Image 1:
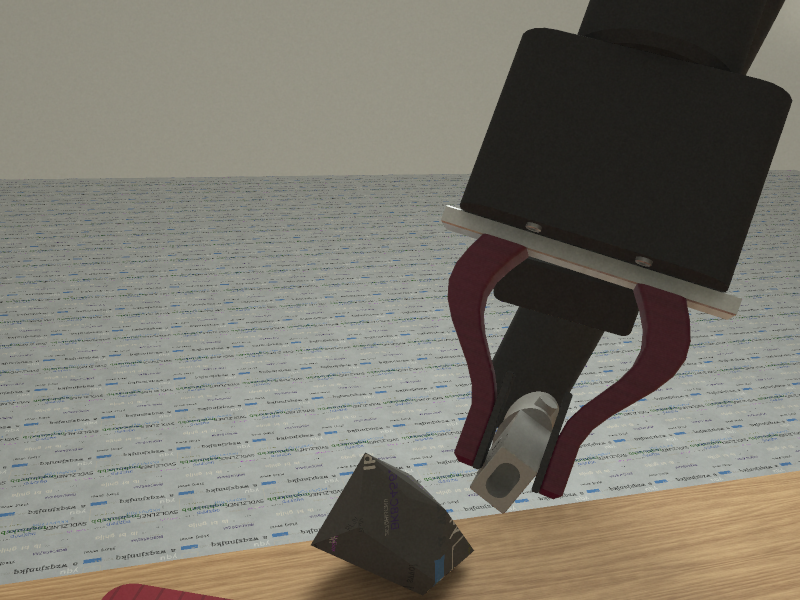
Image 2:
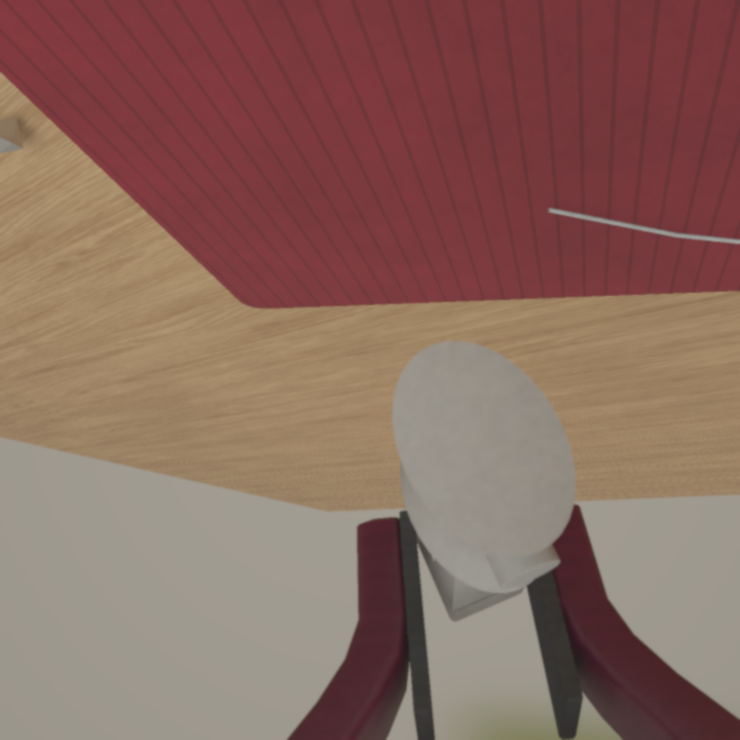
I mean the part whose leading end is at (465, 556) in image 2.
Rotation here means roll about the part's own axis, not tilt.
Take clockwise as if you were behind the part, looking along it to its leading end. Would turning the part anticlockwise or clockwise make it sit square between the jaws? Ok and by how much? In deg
Clockwise, 18°

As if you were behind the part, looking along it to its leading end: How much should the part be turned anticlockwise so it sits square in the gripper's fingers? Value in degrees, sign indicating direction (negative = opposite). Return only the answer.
-18

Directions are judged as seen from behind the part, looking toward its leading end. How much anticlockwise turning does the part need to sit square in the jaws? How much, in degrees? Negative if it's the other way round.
-18
